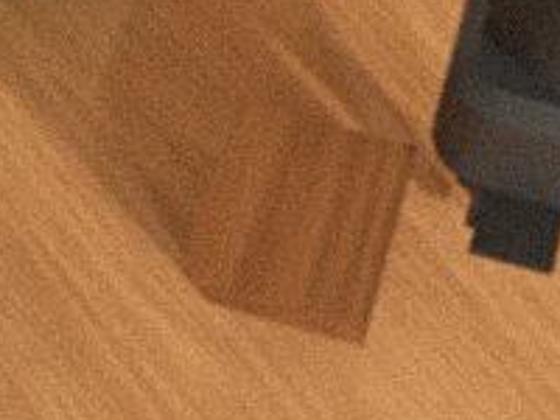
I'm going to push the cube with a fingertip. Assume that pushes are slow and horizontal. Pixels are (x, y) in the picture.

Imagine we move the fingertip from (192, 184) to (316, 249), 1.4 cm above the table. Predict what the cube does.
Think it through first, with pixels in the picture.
In the picture, it goes mostly right.
The center of mass is at (305, 231). Projected to the push's height, it's at (307, 242).
The push's line passes through the center of mass.
Pushing right, through the center of mass, slides it with almost no turn.
Answer: It slides along with almost no turn.
